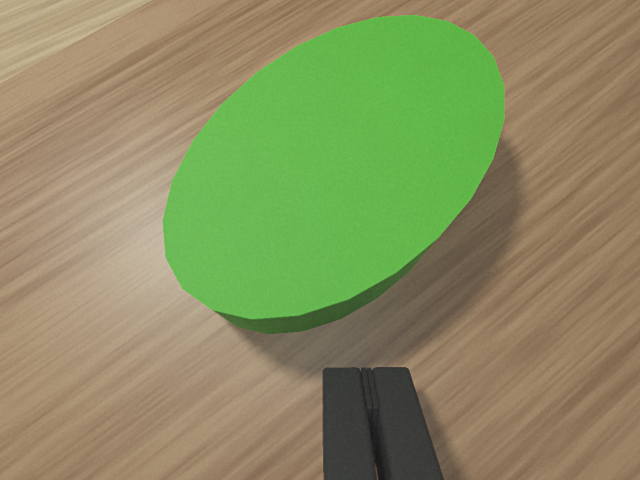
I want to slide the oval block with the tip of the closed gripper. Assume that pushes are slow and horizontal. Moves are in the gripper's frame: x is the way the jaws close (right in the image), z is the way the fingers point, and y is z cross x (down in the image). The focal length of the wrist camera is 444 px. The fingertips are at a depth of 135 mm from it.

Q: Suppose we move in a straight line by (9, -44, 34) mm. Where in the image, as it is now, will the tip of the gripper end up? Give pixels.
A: (386, 221)

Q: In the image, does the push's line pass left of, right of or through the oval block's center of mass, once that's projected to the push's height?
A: Right of it

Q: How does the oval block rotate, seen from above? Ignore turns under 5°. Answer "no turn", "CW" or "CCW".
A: CCW

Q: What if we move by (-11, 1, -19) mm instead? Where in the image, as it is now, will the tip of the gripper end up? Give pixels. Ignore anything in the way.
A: (329, 448)

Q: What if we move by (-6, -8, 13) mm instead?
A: (344, 347)

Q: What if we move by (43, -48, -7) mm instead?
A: (544, 258)

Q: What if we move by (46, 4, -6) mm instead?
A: (522, 420)
